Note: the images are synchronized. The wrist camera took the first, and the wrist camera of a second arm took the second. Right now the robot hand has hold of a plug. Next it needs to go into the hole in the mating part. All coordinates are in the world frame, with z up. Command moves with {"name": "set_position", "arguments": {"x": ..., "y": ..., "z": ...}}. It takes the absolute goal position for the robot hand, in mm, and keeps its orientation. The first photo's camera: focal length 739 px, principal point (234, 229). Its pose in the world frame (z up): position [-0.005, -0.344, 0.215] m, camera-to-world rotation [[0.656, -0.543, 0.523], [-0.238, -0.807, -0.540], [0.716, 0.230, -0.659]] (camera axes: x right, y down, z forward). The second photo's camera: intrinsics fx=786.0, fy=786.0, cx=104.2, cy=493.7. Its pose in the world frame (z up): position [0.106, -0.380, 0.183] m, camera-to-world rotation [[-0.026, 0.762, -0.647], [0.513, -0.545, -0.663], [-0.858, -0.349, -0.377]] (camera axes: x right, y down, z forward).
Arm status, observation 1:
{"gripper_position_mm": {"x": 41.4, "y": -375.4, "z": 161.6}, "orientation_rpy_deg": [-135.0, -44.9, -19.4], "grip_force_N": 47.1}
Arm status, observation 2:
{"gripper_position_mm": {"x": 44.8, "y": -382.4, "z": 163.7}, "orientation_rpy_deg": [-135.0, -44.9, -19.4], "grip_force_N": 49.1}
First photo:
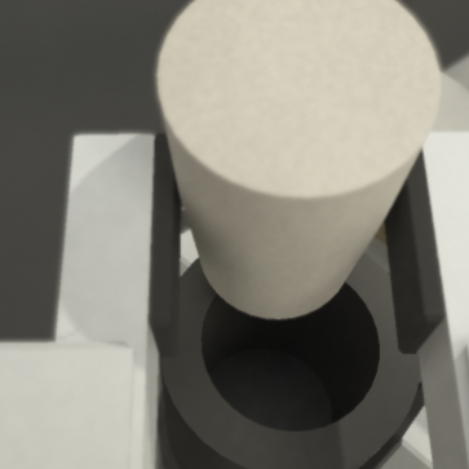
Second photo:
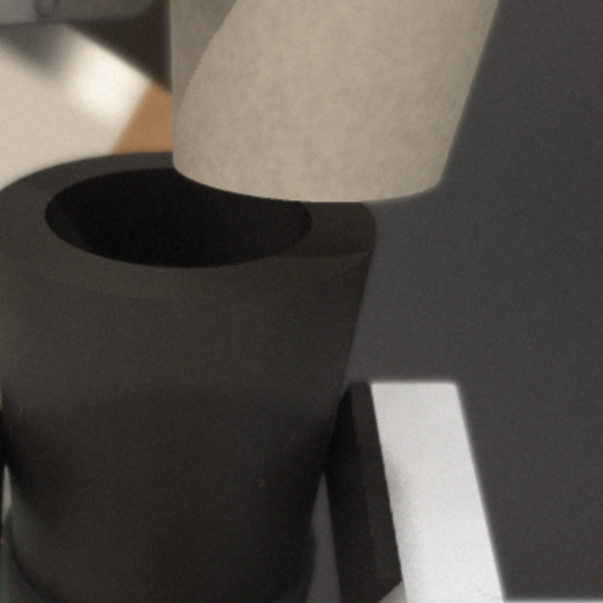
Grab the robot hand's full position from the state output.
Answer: {"x": 44.8, "y": -382.4, "z": 163.7}

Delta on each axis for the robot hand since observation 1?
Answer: {"x": 3.4, "y": -7.0, "z": 2.1}

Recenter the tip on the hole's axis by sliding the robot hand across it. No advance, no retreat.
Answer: {"name": "set_position", "arguments": {"x": 38.5, "y": -388.0, "z": 170.9}}

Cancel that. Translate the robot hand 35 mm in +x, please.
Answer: {"name": "set_position", "arguments": {"x": 79.8, "y": -382.4, "z": 163.7}}
